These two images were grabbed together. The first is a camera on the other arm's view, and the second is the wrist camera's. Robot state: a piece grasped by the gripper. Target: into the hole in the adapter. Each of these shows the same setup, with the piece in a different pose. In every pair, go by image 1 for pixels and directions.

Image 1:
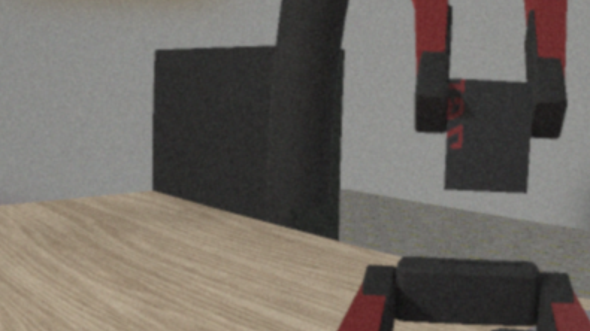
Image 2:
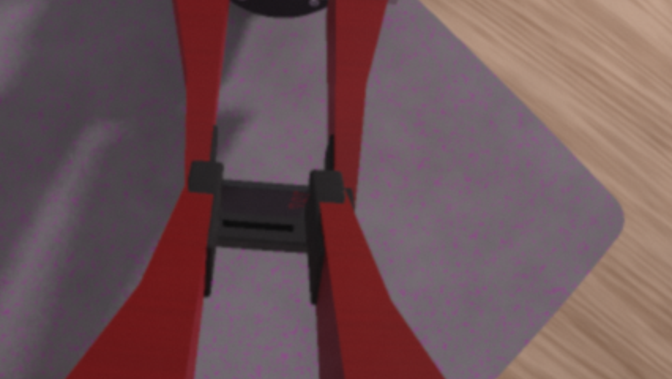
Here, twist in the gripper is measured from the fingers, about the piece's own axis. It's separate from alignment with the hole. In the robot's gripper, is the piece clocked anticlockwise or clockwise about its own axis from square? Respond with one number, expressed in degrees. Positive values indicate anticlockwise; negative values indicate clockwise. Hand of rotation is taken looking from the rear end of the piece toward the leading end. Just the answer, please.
0.0
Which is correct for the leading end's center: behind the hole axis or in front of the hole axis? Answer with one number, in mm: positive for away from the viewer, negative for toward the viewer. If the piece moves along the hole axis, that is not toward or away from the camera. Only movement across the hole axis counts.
0.0
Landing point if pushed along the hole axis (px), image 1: (481, 263)
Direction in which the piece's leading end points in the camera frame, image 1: [-0.05, 0.99, 0.10]

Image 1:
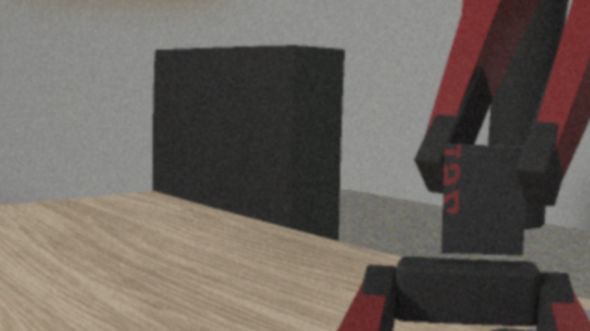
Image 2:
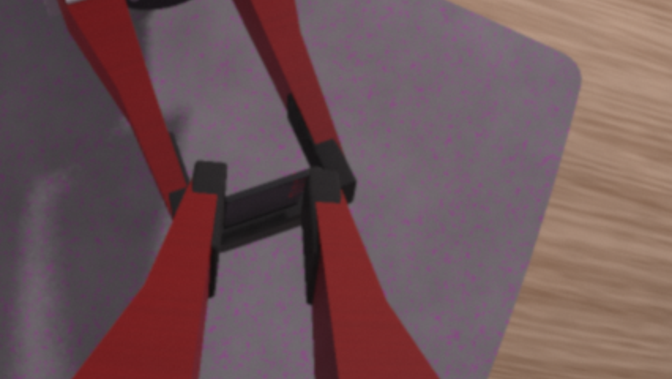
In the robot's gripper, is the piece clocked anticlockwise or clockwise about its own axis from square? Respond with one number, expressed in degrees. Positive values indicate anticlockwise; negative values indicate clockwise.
23.8
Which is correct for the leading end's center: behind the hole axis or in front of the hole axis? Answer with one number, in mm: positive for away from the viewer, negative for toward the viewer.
0.2
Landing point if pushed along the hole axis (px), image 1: (481, 263)
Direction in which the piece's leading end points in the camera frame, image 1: [-0.04, 0.99, 0.10]

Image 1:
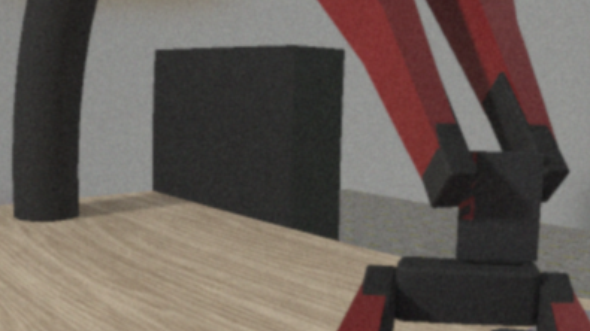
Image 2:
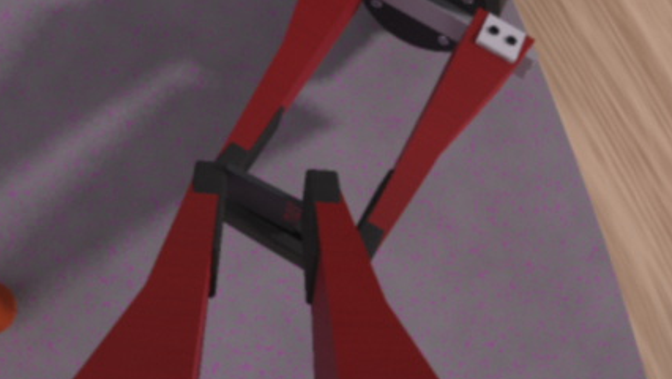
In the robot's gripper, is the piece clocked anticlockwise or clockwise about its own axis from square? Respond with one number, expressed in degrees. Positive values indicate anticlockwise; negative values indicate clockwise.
-24.1
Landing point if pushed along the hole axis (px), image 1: (496, 264)
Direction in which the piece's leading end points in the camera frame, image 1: [-0.05, 0.99, 0.10]
